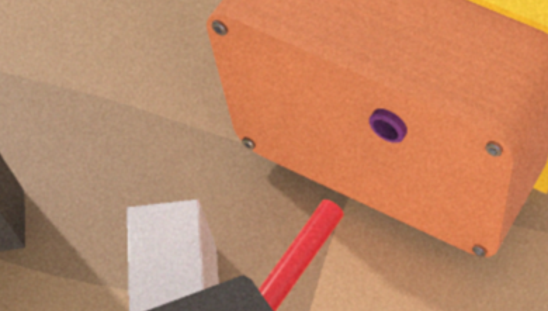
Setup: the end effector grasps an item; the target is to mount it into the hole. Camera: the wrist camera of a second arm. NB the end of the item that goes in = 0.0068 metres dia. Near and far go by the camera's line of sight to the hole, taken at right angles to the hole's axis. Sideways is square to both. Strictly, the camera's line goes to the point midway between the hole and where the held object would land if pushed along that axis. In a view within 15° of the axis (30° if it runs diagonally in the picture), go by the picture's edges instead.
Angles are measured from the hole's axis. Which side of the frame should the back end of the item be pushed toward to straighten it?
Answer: Right
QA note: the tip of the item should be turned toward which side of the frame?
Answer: Left
